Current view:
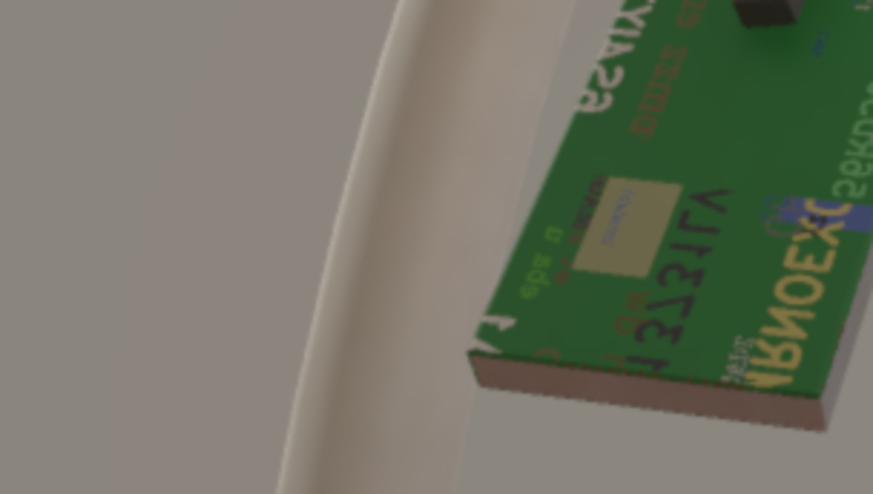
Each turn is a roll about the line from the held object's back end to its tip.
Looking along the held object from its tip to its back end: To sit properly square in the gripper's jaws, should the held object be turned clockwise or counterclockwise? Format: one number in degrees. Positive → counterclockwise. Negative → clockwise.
13
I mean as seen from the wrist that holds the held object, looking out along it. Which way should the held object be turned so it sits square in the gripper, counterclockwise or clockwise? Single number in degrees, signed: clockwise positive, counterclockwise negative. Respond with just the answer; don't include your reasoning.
13
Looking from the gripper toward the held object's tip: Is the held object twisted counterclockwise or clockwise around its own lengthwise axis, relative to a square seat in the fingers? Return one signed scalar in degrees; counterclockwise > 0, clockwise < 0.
13
